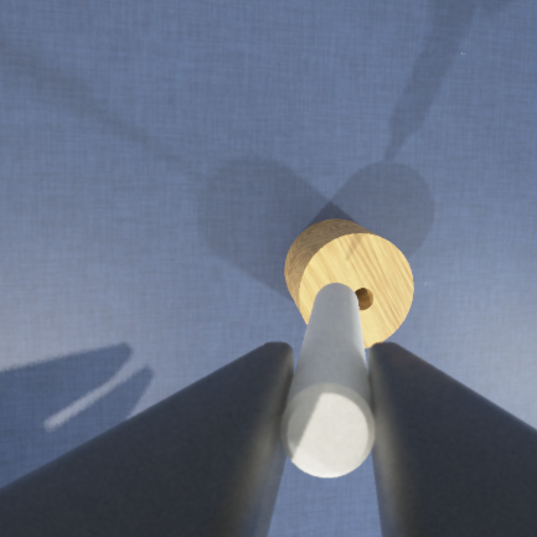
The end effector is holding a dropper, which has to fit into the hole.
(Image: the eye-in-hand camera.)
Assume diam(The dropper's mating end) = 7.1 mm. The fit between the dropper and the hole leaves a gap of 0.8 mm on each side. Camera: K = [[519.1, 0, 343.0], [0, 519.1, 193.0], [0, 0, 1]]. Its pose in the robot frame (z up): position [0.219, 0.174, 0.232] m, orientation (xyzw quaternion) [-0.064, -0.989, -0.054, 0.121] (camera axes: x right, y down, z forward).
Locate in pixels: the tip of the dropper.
(337, 283)
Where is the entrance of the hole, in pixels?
(362, 299)
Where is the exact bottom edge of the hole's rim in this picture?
(362, 310)
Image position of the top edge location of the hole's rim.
(362, 287)
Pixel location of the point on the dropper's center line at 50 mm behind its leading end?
(335, 319)
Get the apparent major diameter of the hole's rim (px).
23 px
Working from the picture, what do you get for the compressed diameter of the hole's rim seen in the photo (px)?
22 px
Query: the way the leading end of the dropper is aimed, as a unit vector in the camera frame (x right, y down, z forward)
[0.00, 0.00, 1.00]
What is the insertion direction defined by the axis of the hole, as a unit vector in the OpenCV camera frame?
[-0.25, -0.09, 0.96]
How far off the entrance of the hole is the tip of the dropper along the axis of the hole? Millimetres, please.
9.6 mm
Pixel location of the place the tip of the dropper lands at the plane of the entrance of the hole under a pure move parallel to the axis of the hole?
(331, 276)
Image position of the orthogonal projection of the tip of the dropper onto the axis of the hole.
(370, 307)
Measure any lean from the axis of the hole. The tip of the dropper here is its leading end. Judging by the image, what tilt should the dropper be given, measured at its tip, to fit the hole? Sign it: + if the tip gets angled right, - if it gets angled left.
-14°
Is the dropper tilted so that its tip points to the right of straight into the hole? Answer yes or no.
yes
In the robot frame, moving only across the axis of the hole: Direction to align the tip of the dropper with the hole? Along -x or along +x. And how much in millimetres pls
-x, 10.7 mm
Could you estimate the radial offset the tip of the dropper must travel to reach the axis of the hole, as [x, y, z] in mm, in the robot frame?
[-10.7, 10.5, 0.0]
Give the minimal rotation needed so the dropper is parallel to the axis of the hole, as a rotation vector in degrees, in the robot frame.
[-7, -14, 0]
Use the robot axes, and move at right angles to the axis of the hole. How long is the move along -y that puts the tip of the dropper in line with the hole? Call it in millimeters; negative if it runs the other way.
-10.5
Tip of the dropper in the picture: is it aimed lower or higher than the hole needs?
lower
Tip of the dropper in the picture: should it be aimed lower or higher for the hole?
higher
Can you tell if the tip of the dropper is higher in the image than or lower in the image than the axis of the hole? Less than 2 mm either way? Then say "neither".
Higher
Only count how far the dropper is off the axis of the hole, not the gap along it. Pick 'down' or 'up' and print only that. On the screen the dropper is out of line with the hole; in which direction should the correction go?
down
